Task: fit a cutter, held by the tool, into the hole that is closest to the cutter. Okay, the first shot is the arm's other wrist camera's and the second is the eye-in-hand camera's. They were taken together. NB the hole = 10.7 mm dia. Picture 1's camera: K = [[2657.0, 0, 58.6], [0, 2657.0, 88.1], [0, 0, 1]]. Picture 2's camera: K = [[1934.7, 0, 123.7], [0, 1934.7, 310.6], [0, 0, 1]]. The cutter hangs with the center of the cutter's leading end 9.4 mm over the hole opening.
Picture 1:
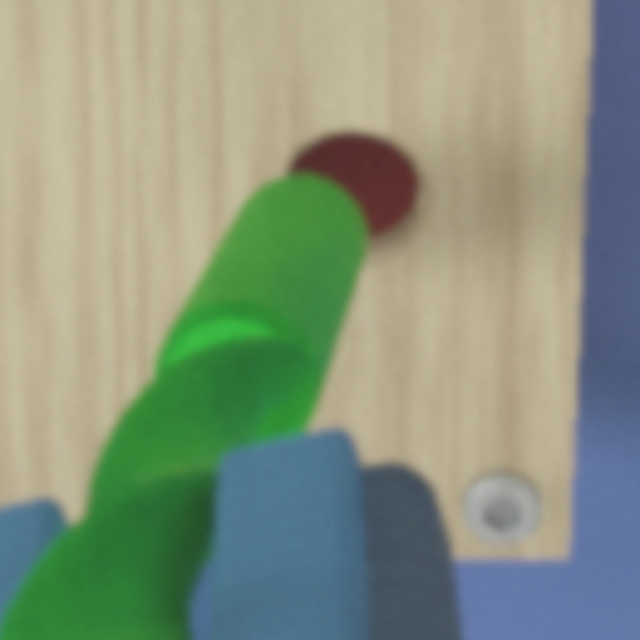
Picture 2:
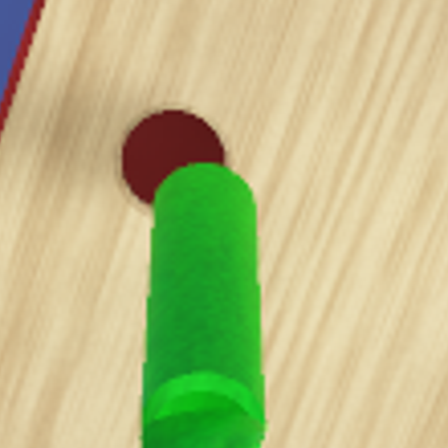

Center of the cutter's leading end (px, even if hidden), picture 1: [300, 239]
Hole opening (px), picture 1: [352, 198]
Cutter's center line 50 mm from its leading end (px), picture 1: [213, 433]
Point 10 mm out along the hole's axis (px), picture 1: [353, 262]
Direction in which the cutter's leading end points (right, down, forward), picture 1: [0.18, -0.16, 0.97]
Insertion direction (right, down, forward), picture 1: [0.09, -0.42, 0.90]
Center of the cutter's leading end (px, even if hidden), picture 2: [204, 205]
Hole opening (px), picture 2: [173, 163]
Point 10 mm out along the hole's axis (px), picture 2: [172, 178]
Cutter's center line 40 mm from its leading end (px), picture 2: [202, 430]
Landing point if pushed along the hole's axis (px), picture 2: [203, 190]
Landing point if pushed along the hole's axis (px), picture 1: [301, 180]
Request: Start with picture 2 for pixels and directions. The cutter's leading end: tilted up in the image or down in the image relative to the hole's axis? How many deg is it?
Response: Up, 17°
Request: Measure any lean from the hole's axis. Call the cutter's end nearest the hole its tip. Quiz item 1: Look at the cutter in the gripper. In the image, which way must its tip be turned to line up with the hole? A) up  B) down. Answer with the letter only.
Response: B
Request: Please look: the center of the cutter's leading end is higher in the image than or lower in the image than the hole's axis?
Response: Lower
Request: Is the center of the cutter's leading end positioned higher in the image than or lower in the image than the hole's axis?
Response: Lower
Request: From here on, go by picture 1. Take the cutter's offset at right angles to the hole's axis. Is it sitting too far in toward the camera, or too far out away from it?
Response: Too far in toward the camera
